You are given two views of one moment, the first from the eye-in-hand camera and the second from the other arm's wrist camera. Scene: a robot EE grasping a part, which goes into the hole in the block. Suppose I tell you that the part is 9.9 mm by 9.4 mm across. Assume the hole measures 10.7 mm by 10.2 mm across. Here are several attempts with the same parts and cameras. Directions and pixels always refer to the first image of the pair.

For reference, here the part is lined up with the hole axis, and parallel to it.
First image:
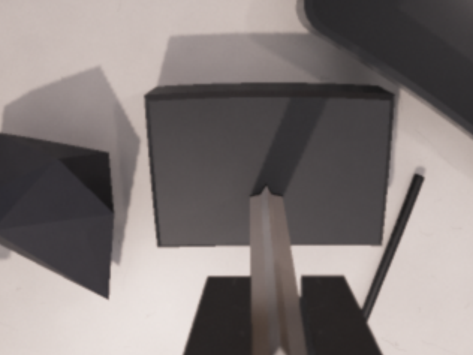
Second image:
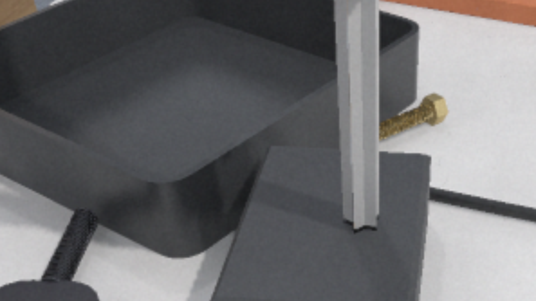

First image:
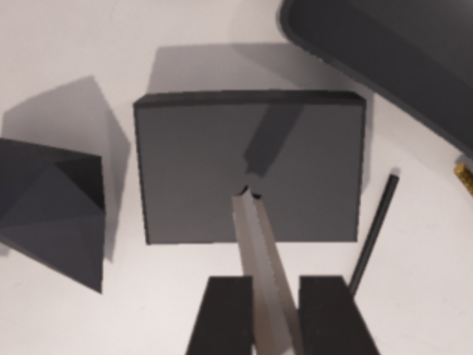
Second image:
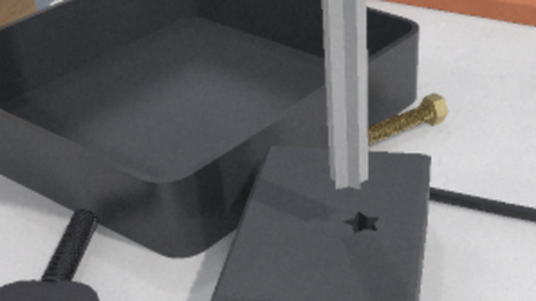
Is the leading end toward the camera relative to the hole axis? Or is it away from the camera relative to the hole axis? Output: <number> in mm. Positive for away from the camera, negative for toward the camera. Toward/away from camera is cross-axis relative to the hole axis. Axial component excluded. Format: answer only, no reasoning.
-3.3
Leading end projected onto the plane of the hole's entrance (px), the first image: (245, 191)
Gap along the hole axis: 12.3 mm
